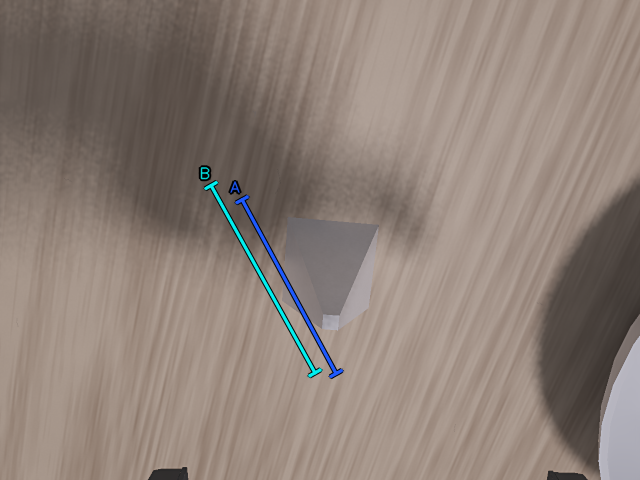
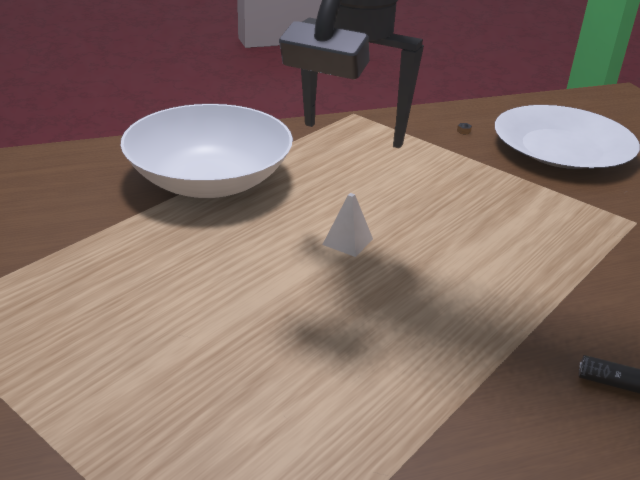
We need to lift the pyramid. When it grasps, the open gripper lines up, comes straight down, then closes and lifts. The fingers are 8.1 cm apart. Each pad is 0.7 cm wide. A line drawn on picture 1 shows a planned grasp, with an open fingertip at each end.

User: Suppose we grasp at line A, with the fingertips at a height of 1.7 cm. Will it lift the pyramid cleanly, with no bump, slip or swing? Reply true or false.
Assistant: false
